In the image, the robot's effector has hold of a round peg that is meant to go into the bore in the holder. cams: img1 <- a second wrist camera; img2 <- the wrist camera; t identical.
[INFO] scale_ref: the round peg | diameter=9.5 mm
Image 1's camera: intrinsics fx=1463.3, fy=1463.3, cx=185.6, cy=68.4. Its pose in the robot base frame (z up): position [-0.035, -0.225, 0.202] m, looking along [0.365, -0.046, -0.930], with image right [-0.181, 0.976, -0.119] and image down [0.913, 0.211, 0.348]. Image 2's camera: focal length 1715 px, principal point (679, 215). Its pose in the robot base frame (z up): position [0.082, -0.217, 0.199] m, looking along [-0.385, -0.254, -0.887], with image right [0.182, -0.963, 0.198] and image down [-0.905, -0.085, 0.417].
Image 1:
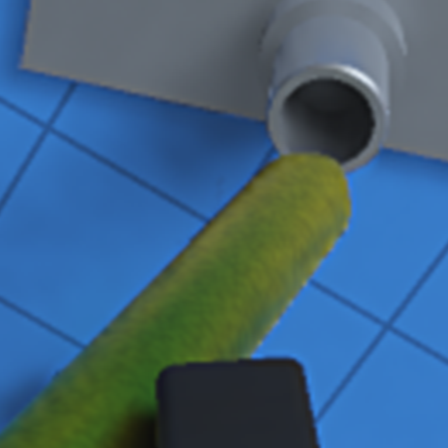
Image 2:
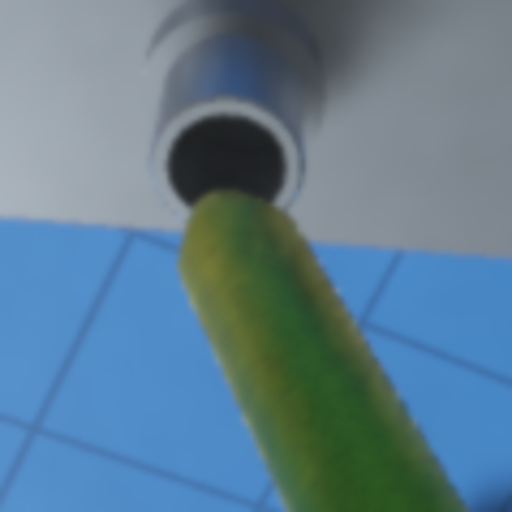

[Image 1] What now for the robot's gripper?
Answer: Tilt the round peg's back end 15° to the right and 3° further from the camera, pivoting on its tip. Shift the round peg 1 mm nearer to the camera. Then guide it straight in.
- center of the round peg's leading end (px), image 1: (319, 182)
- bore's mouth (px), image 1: (326, 122)
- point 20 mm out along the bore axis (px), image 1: (319, 207)
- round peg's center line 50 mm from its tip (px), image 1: (97, 438)
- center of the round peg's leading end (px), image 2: (223, 222)
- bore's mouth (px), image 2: (227, 167)
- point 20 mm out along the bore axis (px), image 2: (217, 273)
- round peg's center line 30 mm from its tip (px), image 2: (333, 431)
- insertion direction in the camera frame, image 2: [-0.20, -0.42, 0.89]
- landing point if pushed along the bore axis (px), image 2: (229, 158)
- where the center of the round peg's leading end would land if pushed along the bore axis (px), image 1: (323, 129)

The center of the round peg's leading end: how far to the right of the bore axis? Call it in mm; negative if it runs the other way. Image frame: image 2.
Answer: 0

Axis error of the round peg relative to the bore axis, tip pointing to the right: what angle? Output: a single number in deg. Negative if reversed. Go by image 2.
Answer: -15

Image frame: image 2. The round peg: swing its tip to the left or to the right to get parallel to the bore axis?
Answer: right
